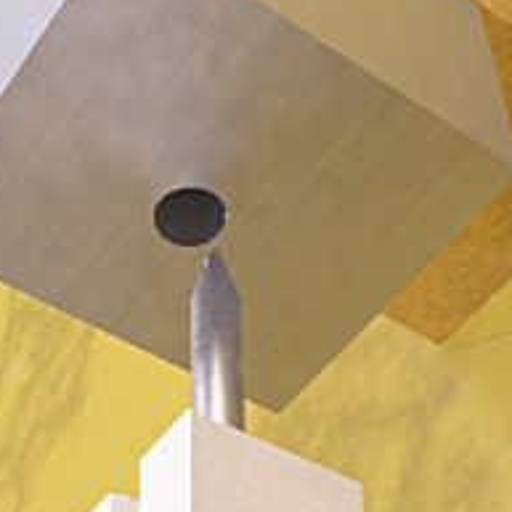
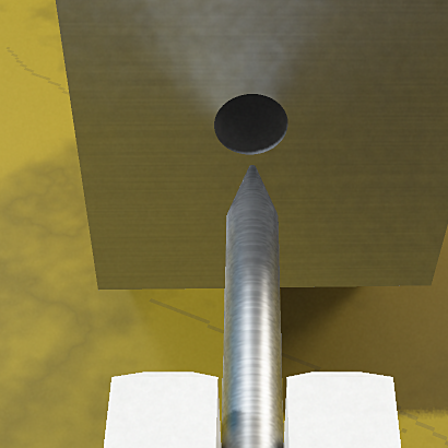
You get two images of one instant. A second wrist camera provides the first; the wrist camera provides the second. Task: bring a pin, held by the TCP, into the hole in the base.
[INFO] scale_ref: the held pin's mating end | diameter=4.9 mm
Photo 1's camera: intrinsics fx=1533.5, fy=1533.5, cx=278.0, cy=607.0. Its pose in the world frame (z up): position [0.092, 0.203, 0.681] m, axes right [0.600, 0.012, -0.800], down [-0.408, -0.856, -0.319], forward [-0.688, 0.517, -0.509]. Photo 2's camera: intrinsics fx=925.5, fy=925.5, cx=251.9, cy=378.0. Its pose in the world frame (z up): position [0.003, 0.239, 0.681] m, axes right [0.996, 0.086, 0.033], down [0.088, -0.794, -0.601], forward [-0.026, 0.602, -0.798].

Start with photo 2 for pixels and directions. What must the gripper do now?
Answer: Swing the pin's rear end 3° right, pivoting on its tip. Move the pin 2.7 mm to the near side. Then push it straight in.
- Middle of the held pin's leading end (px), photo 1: [215, 250]
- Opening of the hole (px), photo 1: [190, 217]
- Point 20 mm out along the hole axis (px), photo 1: [197, 359]
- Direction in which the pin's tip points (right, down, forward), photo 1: [-0.04, -0.82, 0.58]
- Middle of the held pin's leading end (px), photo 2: [252, 167]
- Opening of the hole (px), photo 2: [251, 125]
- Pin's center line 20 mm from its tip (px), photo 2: [252, 321]
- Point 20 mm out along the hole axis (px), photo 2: [261, 273]
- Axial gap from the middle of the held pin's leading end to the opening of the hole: 3.2 mm
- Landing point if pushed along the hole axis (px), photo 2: [250, 147]
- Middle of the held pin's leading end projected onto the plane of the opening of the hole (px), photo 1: [213, 229]
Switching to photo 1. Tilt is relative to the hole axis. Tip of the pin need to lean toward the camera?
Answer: No
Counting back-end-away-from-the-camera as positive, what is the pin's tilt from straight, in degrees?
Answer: 2 degrees
